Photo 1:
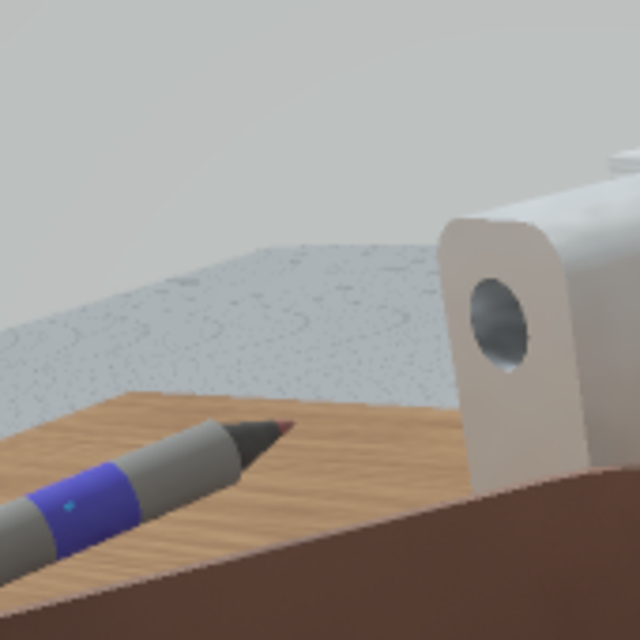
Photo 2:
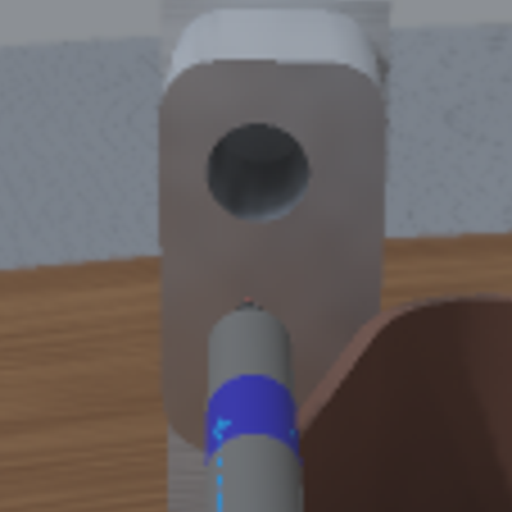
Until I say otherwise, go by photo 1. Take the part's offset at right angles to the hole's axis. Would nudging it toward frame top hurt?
No
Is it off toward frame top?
No
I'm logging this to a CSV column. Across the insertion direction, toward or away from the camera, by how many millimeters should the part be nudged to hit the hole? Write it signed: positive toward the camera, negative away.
1.8
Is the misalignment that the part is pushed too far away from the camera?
Yes
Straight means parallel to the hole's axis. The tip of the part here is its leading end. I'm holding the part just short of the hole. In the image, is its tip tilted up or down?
Up
